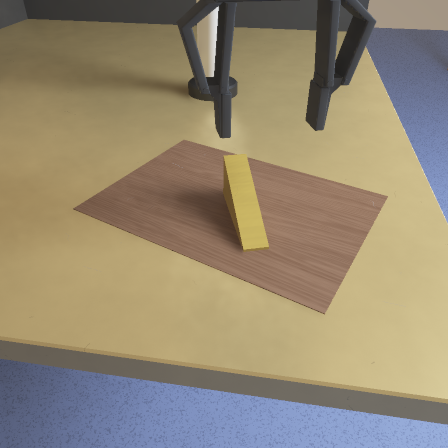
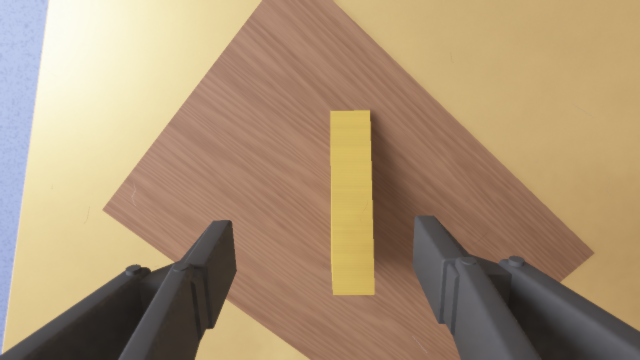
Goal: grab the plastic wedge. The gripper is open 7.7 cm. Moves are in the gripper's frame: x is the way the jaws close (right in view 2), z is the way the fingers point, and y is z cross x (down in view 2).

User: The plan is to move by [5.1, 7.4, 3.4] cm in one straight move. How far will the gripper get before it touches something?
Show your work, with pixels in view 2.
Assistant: Path of the gripper's tip: [323, 244] to [416, 333]
Height above the table: 10.4 cm to 7.0 cm
Nothing is in the way.
Answer: All the way

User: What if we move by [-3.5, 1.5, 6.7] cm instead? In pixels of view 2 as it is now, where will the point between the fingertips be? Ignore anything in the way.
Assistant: [265, 219]

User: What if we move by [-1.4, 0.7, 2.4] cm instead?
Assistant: [294, 237]
